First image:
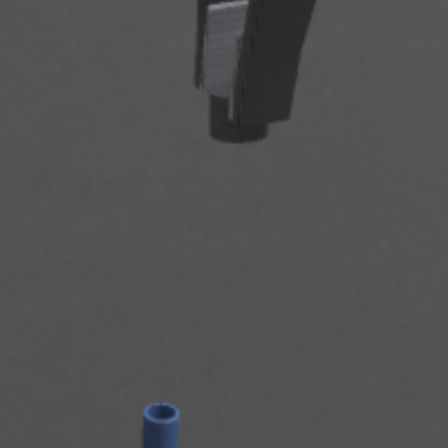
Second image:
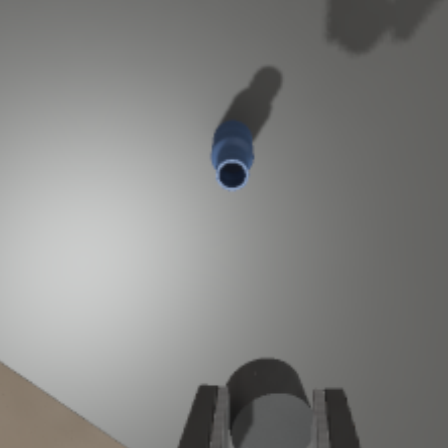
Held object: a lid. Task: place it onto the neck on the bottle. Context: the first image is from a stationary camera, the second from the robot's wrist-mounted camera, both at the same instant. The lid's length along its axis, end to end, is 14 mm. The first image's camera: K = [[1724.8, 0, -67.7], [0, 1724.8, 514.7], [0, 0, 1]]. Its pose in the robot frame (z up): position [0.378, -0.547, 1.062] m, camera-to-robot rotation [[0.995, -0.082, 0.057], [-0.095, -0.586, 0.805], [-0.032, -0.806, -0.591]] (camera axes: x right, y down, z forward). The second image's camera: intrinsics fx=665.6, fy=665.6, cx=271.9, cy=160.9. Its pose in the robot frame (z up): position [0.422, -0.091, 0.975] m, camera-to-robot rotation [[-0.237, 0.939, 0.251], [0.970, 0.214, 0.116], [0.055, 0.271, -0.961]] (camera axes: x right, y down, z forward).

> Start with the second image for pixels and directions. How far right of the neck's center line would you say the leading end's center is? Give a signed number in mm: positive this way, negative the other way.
+6.4

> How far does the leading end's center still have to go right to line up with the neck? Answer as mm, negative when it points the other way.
-6.4

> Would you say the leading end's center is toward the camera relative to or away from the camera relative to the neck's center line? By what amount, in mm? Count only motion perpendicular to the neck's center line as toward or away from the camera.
away, 24.9 mm
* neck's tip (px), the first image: [161, 412]
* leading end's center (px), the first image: [239, 134]
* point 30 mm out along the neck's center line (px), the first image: [165, 333]
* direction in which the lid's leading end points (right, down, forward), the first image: [0.07, 0.87, 0.49]
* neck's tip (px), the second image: [232, 175]
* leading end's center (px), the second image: [262, 392]
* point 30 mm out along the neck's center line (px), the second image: [231, 203]
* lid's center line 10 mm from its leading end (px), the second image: [270, 419]
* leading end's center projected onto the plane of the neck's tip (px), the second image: [252, 240]
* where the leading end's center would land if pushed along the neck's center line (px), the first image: [219, 387]

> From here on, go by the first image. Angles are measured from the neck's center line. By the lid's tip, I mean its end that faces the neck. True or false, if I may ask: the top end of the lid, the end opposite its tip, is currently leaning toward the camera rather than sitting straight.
False

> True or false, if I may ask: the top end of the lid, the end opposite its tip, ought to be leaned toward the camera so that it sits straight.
True

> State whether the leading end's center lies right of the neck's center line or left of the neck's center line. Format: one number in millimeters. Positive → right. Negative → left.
+18.6

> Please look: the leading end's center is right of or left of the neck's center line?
right
